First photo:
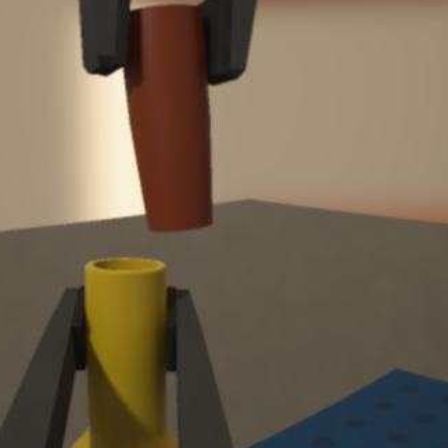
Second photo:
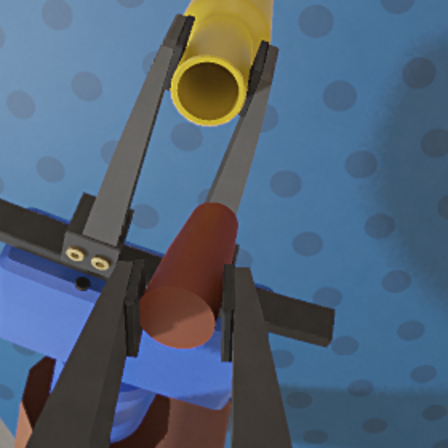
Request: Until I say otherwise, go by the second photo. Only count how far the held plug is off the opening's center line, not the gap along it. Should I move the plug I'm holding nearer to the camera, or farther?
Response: I should move it nearer.

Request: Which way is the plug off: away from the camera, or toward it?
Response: away

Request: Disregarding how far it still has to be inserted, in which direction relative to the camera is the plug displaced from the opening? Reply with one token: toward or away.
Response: away

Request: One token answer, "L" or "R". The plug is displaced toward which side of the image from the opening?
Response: R

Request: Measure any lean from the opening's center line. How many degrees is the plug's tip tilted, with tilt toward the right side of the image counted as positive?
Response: 6°

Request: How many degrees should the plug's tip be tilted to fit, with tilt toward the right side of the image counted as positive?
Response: -6°

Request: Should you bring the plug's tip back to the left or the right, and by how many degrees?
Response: The left, 6°
